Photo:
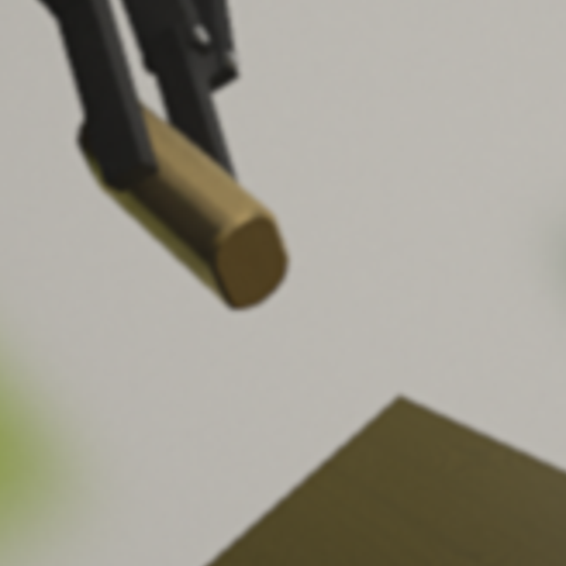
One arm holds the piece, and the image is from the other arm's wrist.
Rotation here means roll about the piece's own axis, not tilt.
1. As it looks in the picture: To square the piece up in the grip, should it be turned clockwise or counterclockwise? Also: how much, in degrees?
25 degrees counterclockwise
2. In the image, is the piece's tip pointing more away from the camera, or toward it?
Toward
